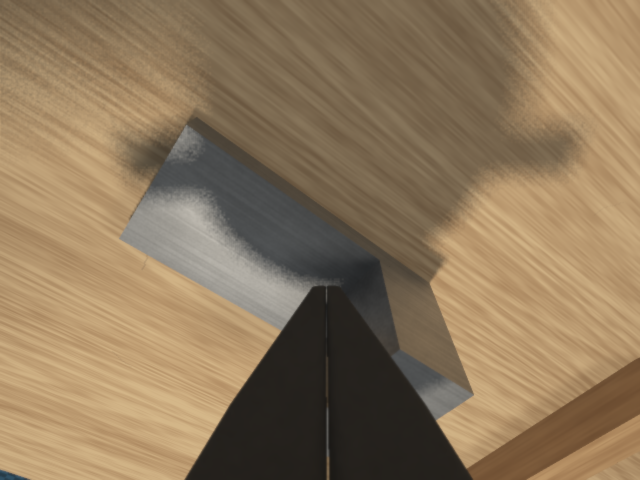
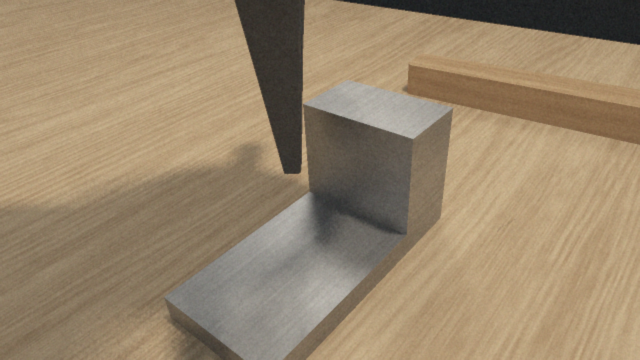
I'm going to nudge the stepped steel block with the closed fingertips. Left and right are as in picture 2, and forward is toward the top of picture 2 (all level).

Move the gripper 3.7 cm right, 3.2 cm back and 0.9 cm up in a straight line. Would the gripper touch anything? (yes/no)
no
